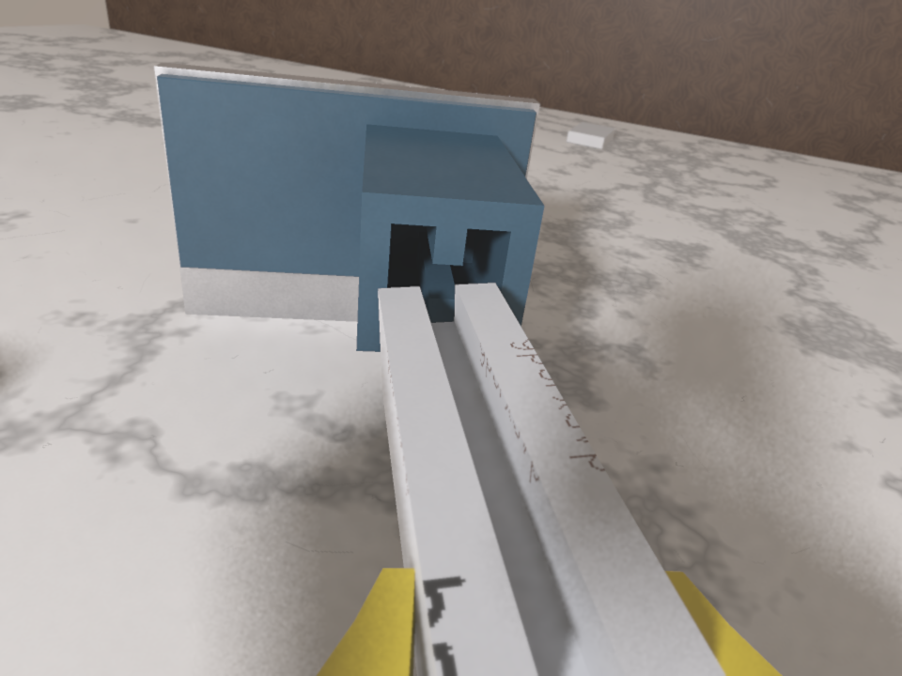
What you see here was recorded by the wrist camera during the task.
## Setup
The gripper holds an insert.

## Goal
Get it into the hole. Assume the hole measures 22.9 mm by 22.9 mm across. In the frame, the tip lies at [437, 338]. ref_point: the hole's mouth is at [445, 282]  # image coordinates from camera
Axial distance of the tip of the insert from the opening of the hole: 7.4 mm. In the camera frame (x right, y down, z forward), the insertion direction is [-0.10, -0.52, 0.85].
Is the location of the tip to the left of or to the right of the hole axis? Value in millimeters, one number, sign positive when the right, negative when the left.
-4

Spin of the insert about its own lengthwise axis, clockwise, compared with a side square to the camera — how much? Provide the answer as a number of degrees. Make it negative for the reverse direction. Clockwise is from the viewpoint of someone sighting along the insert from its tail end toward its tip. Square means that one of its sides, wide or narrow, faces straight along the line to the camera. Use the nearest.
+16

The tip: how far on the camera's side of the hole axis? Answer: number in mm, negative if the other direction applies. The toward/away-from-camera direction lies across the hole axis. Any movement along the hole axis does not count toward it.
-8

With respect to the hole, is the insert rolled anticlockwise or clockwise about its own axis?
Anticlockwise

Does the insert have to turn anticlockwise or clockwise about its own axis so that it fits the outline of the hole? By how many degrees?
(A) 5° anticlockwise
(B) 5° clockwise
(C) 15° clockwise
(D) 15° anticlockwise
B

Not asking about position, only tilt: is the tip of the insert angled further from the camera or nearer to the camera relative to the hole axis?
Further

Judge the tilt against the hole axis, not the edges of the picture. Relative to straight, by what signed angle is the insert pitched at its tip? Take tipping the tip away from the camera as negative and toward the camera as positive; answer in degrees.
-3°
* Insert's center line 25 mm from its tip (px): [459, 410]
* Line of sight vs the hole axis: 27°
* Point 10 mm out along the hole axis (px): [450, 306]
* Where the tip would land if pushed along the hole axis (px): [434, 319]
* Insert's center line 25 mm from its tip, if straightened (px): [449, 419]
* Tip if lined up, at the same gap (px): [449, 299]
